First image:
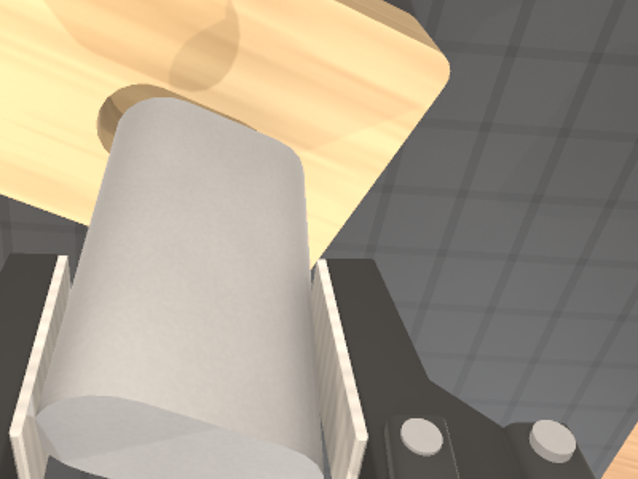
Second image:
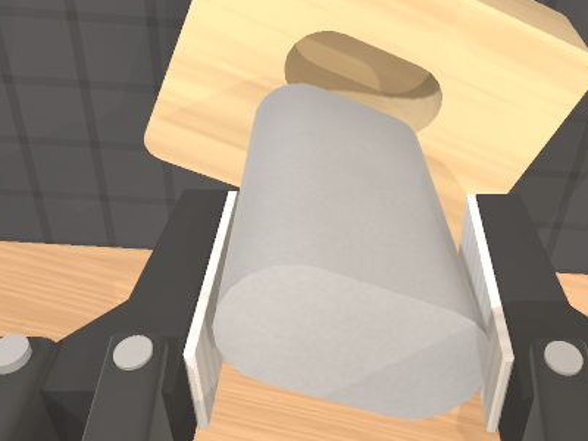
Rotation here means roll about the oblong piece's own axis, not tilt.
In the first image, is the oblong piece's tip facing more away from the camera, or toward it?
Away
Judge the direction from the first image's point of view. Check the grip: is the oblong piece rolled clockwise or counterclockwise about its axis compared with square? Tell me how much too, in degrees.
Clockwise, 23.7°
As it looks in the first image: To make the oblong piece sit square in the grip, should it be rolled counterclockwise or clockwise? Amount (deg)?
Counterclockwise, 23.7°
